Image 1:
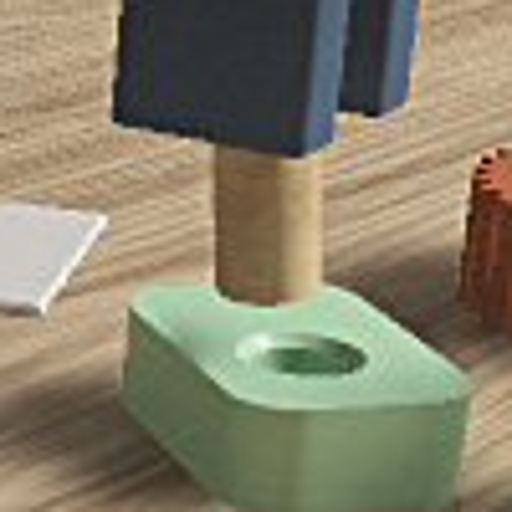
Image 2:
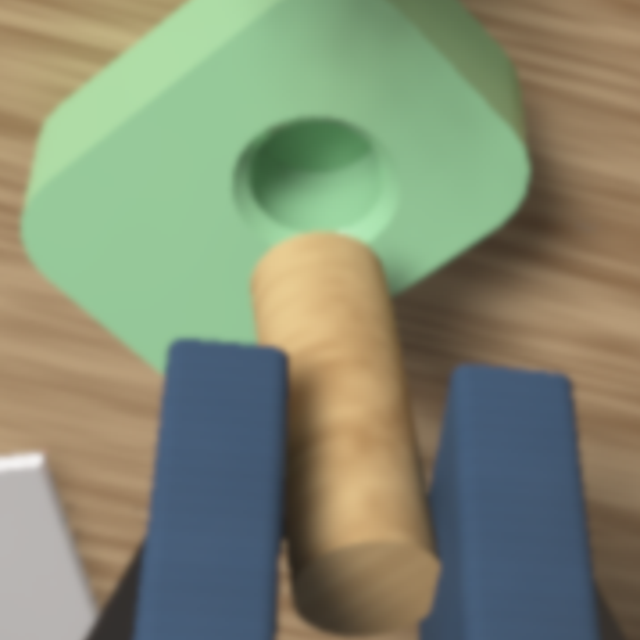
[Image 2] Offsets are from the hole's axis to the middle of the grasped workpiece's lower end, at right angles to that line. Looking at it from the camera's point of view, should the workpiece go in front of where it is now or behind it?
front
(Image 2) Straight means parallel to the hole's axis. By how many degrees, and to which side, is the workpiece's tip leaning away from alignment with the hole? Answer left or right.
7.7 degrees, left
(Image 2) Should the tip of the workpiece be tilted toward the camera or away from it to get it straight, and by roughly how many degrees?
Away from the camera, 4.9°
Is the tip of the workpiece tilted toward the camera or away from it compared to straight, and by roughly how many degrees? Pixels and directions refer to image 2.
Toward the camera, 4.9°
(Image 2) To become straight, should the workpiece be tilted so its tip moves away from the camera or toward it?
It should be tilted so its tip moves away from the camera.
